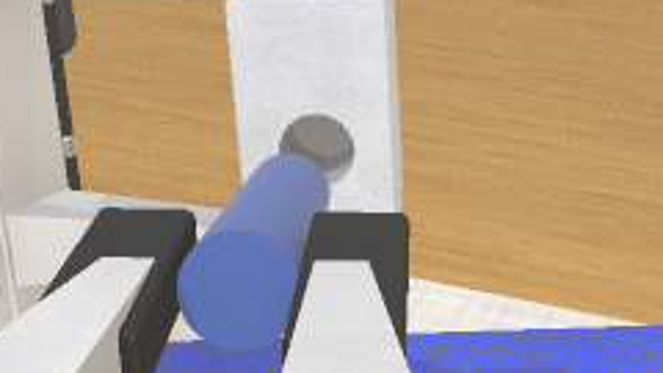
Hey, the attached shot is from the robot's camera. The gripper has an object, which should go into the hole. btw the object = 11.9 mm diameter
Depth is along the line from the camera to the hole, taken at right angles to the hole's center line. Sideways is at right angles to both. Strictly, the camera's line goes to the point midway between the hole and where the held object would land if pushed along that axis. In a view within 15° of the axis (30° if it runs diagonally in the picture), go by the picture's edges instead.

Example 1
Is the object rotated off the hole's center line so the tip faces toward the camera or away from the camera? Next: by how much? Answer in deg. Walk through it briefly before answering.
If it were straight, the object would be seen about 18° from end-on
It's seen about 10° from end-on
Its rear end leans 18 - 10 = 8° toward the camera, so its tip points away from the camera
So: Away, 8°
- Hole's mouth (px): (316, 151)
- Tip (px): (288, 193)
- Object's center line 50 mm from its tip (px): (251, 266)
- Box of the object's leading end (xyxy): [247, 153, 329, 234]
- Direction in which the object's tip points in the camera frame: [-0.03, -0.21, 0.98]
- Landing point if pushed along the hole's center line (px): (305, 150)
